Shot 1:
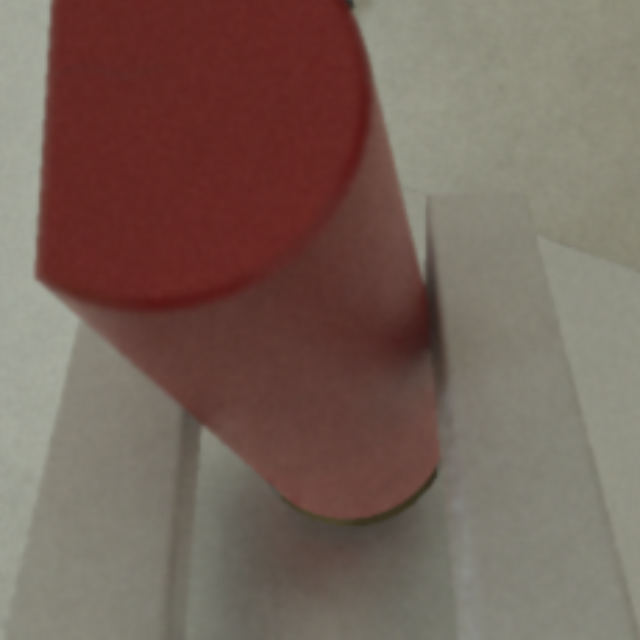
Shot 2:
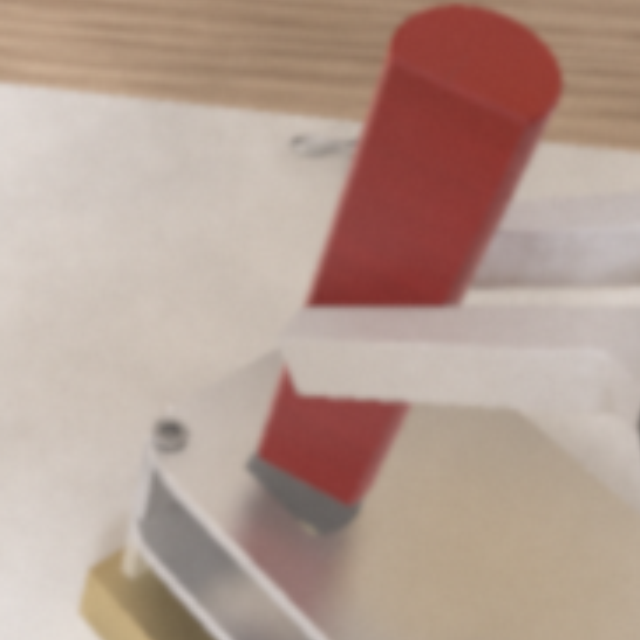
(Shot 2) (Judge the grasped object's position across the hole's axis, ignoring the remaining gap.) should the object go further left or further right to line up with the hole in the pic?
further left
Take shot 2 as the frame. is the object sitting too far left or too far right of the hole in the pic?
too far right
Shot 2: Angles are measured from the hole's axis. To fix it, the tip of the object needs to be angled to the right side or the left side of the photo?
It needs to be angled to the right side.
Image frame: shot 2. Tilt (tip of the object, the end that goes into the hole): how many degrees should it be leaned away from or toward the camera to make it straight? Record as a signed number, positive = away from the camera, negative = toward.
-7°
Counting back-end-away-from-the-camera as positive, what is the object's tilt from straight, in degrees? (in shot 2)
-7 degrees
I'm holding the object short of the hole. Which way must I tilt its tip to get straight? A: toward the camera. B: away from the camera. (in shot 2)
A
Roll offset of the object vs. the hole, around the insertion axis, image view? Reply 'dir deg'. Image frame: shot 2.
ccw 22
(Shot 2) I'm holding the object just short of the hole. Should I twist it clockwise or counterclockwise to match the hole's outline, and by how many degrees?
Clockwise, 22 degrees.
